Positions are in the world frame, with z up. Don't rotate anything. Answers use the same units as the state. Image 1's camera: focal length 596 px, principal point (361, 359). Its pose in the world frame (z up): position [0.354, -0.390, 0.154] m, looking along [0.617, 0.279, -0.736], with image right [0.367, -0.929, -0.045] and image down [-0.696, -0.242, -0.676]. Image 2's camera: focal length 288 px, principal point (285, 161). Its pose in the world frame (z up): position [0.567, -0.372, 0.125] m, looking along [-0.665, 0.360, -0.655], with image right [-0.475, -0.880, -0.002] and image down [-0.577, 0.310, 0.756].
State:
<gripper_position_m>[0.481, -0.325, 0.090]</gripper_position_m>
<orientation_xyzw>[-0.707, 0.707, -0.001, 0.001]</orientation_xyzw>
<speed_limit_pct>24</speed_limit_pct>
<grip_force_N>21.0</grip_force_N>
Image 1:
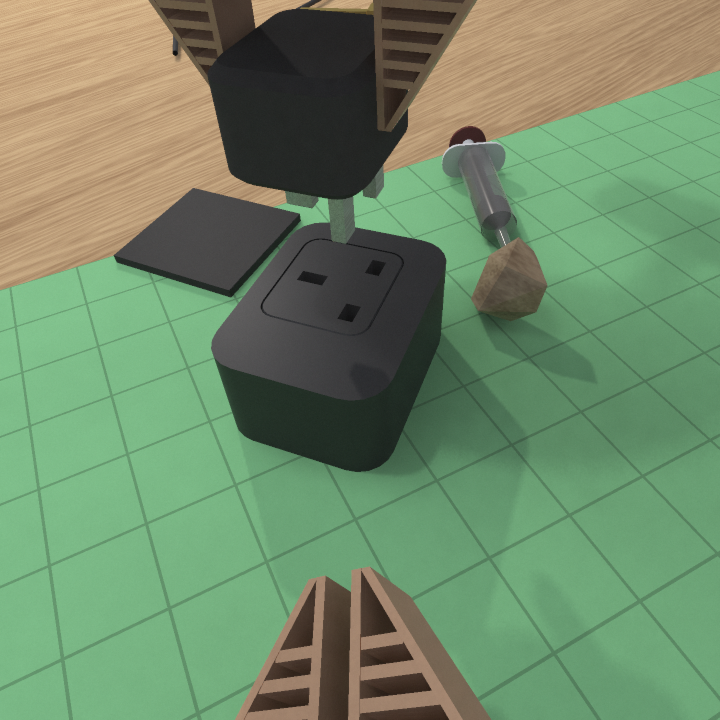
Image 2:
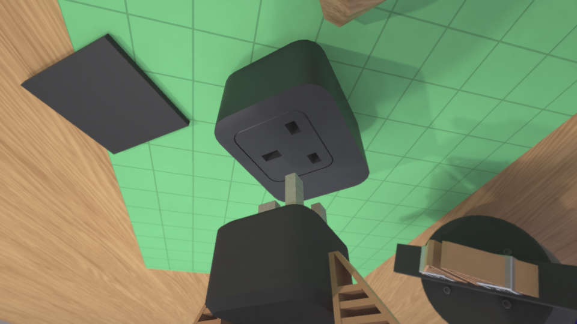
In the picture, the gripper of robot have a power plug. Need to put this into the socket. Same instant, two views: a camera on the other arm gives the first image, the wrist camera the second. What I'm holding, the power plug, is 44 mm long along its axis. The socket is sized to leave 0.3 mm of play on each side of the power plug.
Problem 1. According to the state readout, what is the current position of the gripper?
[0.481, -0.325, 0.090]
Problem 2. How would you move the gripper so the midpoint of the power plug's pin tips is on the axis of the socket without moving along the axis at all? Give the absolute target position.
[0.481, -0.325, 0.090]
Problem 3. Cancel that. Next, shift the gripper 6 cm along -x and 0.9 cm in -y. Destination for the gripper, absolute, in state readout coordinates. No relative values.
[0.421, -0.334, 0.090]
